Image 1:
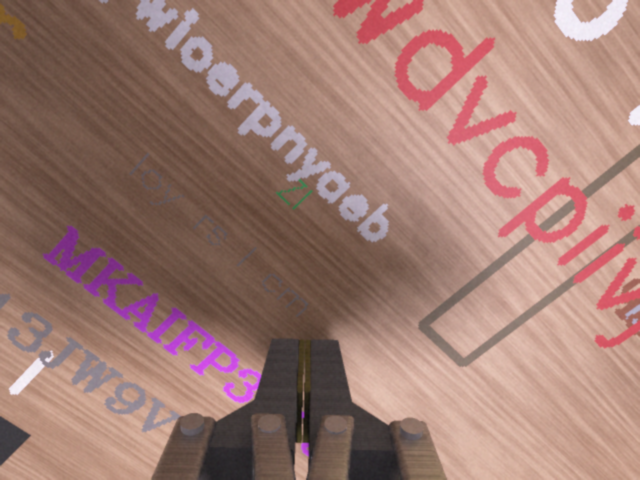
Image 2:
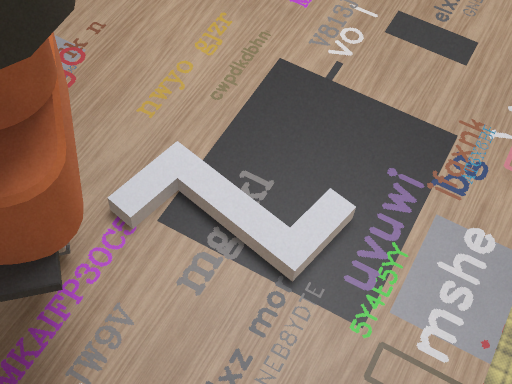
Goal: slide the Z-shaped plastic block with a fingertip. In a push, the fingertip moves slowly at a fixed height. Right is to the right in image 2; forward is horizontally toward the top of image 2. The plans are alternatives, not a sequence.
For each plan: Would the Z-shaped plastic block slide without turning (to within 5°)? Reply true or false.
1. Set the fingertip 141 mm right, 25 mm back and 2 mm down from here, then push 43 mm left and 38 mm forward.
true
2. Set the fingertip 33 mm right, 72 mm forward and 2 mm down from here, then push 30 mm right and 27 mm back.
true
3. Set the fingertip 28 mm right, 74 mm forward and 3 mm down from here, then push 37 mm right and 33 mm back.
true
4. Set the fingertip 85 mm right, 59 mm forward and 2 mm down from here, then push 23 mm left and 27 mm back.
false
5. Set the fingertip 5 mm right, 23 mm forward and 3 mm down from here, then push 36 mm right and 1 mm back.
true
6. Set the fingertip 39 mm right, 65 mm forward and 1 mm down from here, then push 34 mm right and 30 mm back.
true
